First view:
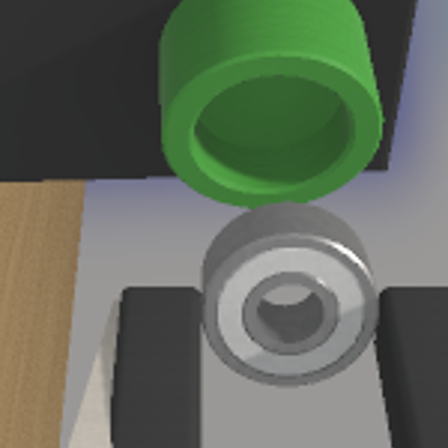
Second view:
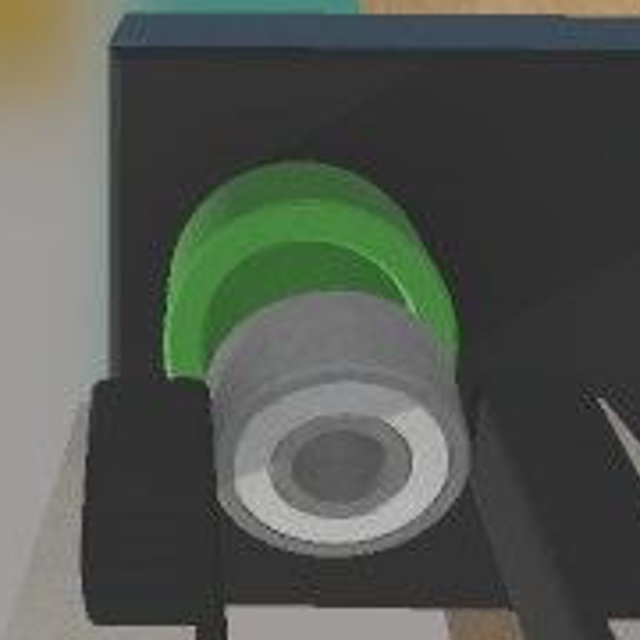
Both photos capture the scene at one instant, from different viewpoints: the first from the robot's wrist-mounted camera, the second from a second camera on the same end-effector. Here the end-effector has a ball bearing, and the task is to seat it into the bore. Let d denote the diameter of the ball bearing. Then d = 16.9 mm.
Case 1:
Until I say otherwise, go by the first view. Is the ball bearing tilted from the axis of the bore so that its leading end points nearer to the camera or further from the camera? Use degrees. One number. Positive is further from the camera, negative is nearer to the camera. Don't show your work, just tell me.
23

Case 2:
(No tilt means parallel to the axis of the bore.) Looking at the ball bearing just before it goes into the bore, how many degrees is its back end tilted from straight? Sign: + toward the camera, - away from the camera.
+23°

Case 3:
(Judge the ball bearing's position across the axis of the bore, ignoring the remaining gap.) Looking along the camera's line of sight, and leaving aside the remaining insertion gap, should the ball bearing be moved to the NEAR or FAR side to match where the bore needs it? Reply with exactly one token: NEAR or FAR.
NEAR

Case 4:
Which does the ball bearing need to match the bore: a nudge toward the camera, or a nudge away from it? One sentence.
It needs a nudge toward the camera.

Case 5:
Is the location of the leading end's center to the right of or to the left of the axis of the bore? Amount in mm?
0.4 mm left

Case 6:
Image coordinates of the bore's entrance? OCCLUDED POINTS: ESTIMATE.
(272, 137)

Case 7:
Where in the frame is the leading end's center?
(285, 277)

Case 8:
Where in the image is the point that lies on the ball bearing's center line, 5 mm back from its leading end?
(289, 303)

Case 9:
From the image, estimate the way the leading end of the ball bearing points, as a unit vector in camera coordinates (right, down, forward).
[-0.01, -0.42, 0.91]

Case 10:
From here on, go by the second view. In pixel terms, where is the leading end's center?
(328, 387)

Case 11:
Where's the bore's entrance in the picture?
(310, 346)

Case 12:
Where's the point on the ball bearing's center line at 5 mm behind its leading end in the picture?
(337, 443)

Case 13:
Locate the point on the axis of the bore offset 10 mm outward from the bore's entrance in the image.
(321, 395)

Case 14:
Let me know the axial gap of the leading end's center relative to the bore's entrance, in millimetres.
16.6

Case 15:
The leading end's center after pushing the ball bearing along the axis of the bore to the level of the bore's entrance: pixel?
(310, 307)

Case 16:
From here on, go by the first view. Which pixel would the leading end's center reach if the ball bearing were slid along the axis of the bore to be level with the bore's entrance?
(271, 158)
